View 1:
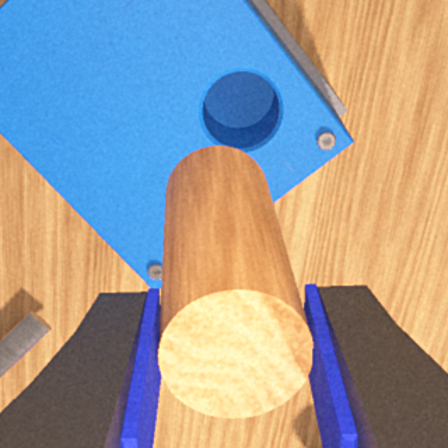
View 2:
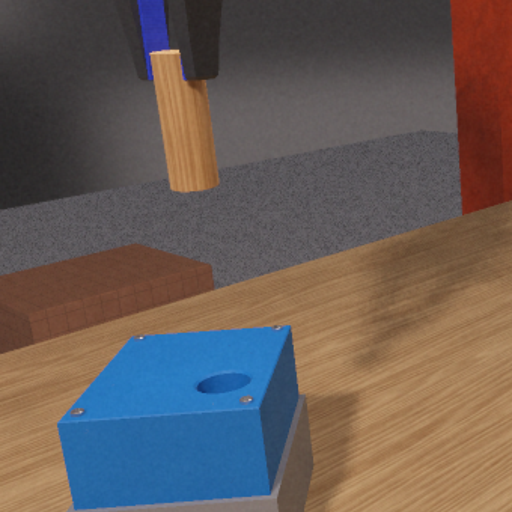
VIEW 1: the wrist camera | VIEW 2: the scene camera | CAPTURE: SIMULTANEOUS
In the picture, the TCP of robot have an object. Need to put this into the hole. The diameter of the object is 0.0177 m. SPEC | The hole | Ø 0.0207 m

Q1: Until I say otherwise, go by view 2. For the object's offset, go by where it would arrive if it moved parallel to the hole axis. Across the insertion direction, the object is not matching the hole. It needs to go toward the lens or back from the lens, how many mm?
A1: Toward the lens, 8 mm.
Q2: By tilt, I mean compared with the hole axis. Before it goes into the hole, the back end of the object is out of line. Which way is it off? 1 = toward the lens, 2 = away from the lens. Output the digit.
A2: 1
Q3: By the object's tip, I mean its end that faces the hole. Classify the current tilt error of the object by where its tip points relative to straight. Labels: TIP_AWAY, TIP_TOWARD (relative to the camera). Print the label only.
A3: TIP_AWAY
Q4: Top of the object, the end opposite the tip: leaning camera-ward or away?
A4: Camera-ward
